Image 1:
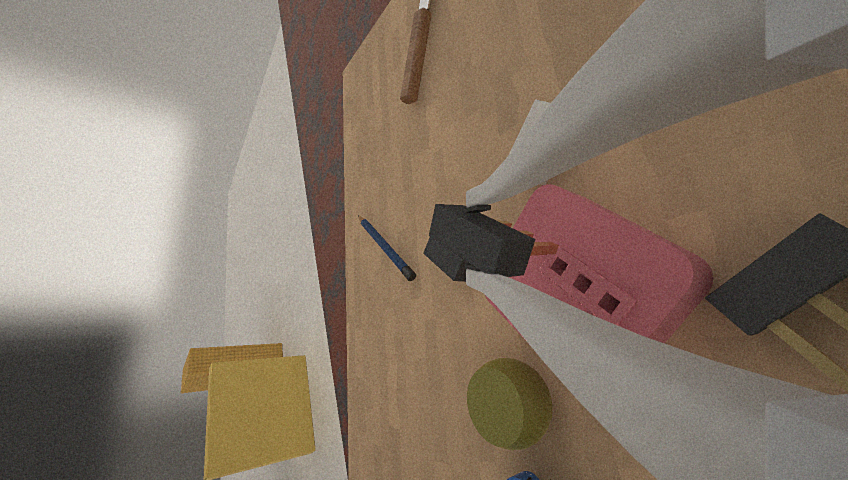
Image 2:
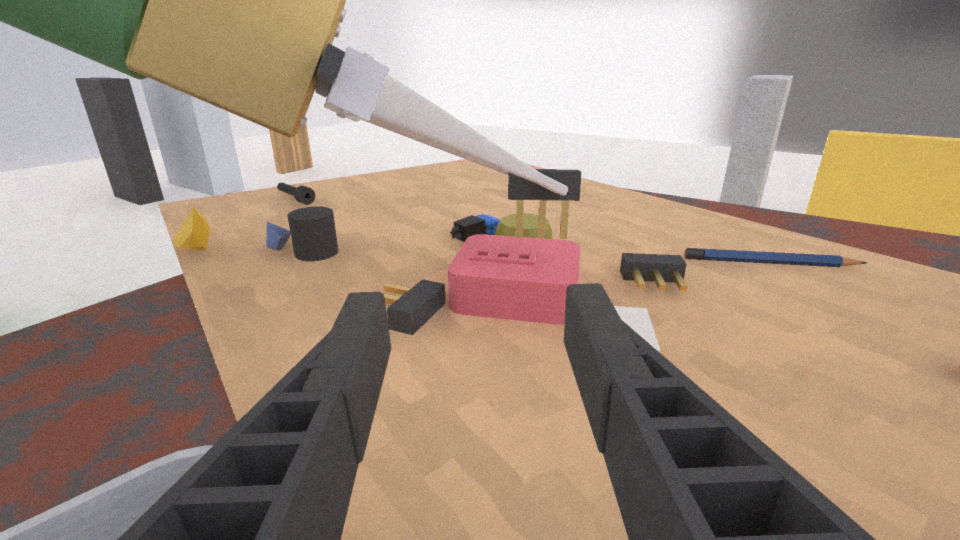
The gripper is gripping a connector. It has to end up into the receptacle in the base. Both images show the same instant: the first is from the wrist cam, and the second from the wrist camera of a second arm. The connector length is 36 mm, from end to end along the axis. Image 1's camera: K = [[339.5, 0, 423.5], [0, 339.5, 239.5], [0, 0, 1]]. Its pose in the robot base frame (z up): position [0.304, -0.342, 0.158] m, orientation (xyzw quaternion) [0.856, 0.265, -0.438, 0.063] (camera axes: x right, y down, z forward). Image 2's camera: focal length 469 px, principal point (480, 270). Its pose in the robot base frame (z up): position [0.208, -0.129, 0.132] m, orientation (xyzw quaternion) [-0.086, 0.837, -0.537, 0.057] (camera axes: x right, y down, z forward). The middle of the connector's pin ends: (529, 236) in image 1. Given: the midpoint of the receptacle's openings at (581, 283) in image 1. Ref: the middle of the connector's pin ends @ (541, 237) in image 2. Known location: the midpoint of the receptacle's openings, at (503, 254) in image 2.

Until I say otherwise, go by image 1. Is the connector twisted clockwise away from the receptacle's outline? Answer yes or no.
No

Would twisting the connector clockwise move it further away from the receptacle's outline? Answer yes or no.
No

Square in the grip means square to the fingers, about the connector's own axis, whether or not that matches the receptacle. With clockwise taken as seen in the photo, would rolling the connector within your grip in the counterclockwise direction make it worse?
No

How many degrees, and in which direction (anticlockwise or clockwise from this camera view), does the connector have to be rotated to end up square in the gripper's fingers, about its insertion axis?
22°, anticlockwise

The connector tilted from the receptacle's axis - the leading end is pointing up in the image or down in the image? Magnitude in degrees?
up, 8°

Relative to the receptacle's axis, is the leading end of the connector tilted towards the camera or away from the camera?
towards

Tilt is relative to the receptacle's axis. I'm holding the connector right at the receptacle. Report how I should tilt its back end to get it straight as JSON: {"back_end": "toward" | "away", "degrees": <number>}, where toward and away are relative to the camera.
{"back_end": "toward", "degrees": 3}

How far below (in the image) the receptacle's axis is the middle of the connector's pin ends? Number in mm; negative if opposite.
-15

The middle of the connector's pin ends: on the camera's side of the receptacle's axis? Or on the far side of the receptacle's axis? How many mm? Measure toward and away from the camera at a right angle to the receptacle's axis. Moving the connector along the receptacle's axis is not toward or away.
far side, 17 mm

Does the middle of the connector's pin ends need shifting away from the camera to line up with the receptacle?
no
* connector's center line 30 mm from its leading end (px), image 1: (474, 237)
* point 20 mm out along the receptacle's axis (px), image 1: (553, 280)
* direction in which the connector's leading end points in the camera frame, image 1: [0.83, -0.02, 0.56]
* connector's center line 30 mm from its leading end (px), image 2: (543, 182)
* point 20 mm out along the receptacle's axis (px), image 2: (503, 221)
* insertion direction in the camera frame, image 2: [0.00, 0.91, 0.42]
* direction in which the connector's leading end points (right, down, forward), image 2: [-0.01, 0.96, 0.27]
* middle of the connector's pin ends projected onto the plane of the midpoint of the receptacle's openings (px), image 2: (539, 262)
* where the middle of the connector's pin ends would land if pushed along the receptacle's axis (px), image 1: (549, 240)

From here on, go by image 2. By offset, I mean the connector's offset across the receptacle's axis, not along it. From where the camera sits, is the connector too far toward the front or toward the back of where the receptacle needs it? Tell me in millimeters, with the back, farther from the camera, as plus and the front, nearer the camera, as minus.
-9 mm

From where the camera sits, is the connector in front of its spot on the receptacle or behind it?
in front
